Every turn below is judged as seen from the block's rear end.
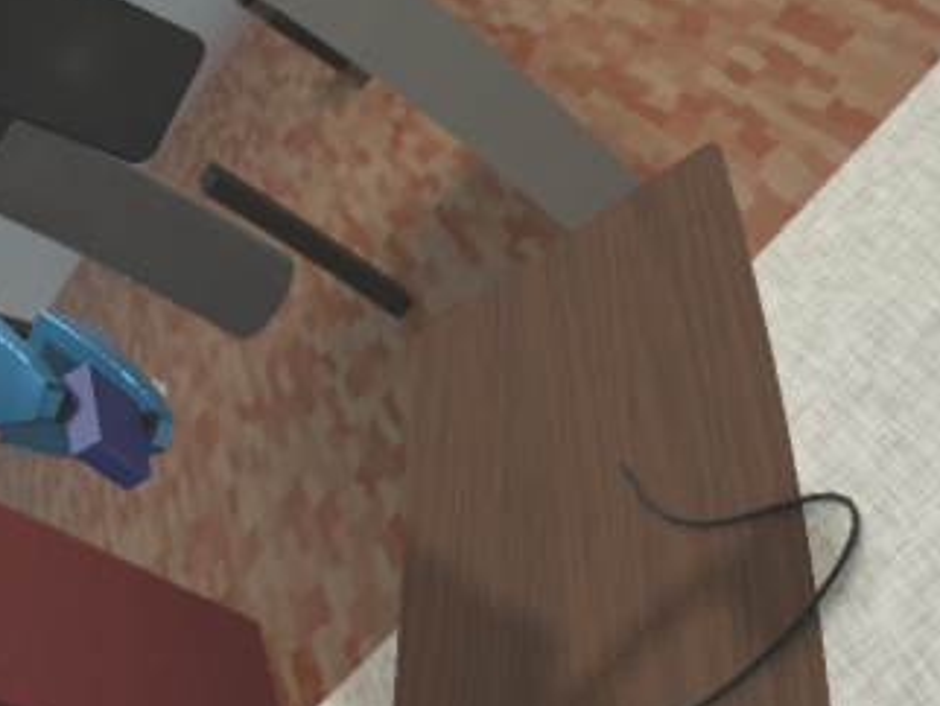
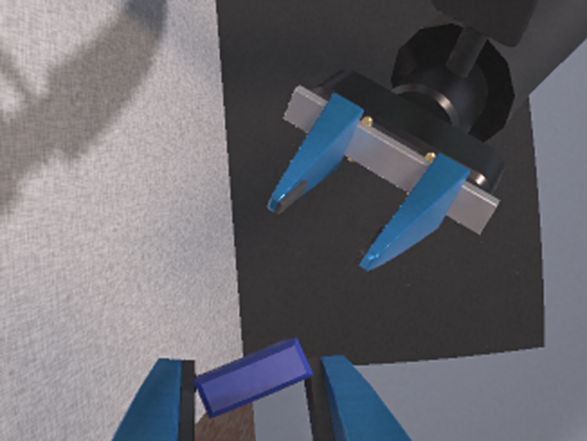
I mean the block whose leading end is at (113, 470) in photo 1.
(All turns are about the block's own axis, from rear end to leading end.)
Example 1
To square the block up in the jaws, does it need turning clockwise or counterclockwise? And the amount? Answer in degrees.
22° clockwise
